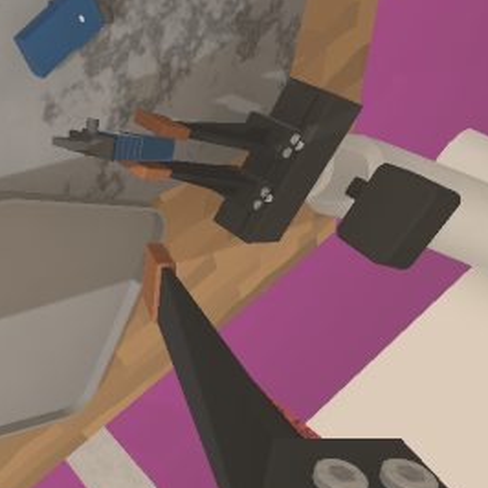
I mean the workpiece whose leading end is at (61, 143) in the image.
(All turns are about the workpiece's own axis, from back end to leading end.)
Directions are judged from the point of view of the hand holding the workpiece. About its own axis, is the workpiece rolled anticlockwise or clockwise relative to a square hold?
clockwise
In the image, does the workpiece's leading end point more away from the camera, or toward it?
toward
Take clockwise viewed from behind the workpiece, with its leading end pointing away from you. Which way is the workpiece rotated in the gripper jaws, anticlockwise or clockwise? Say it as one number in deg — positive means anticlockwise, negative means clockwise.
-14.6
